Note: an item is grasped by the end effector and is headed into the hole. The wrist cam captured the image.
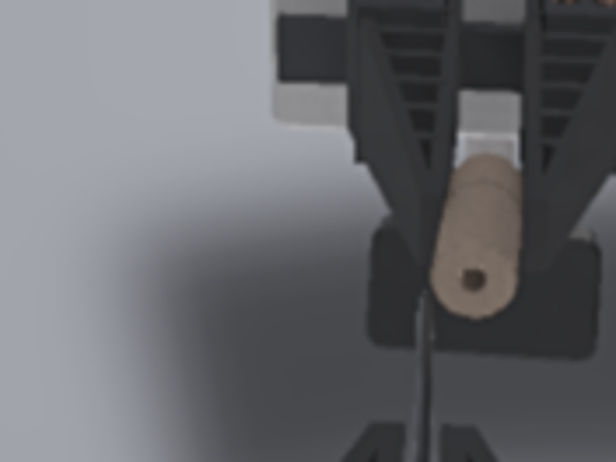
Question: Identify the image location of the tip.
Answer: (427, 291)
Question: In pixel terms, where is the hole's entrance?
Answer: (473, 280)
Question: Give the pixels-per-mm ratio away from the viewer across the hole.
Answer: 6.1
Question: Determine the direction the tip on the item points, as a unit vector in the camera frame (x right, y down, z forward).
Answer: [0.03, -0.27, 0.96]
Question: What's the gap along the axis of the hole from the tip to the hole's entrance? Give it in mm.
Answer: 13 mm
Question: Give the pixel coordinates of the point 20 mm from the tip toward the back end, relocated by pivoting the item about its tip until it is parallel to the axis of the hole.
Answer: (410, 369)
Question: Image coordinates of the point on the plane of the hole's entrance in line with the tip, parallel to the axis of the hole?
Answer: (435, 249)
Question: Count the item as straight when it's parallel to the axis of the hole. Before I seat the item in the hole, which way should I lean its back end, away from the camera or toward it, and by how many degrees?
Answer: Away from the camera, by 3.7 degrees.
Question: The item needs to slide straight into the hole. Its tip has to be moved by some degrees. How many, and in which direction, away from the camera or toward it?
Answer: 3.7 degrees, toward the camera.
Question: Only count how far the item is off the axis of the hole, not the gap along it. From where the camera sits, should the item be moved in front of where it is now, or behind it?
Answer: behind
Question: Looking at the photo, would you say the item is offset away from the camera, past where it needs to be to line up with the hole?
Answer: No
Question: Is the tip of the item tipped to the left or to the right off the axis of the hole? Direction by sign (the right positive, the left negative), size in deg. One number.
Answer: -4.5
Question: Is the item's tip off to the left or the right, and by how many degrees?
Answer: The left, 4.5°
